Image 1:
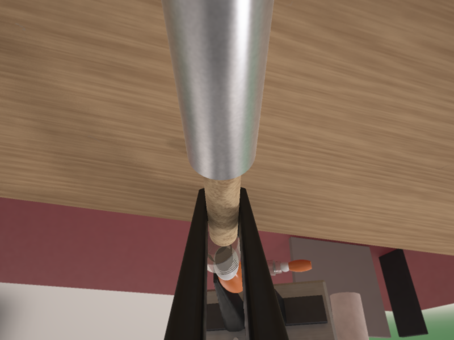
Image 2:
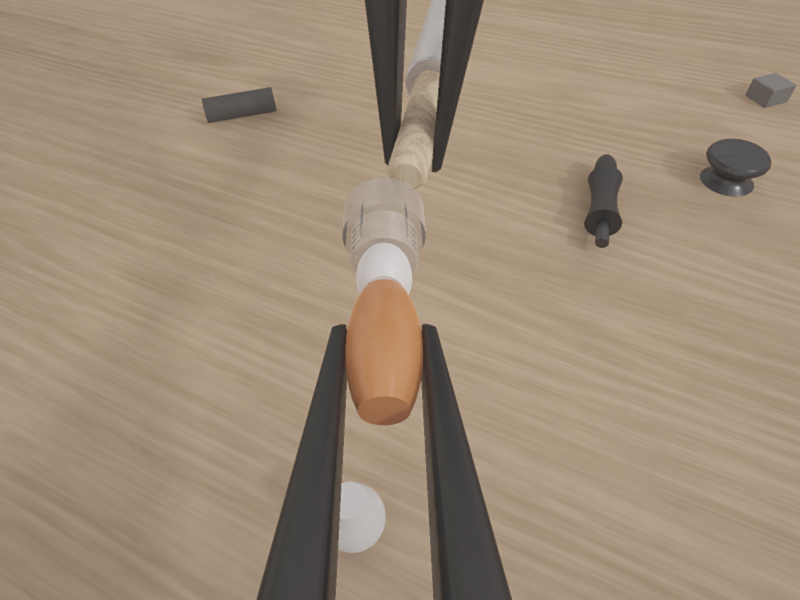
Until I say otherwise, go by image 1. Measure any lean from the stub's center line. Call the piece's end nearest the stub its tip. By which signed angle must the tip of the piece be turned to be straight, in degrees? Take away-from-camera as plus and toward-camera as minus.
-2.2°
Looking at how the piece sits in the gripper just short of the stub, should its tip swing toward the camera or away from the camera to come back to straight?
Its tip should swing 2.2° toward the camera.
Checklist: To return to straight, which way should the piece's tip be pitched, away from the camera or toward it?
The tip should be pitched 2.2° toward the camera.
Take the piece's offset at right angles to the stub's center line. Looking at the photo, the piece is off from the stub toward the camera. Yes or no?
No
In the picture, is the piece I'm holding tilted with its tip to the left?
Yes
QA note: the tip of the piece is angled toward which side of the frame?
Left
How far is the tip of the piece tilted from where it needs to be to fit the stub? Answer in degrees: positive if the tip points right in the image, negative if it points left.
-10.7°
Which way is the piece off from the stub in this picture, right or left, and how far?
Left, 3.8 mm
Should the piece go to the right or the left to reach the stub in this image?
The right
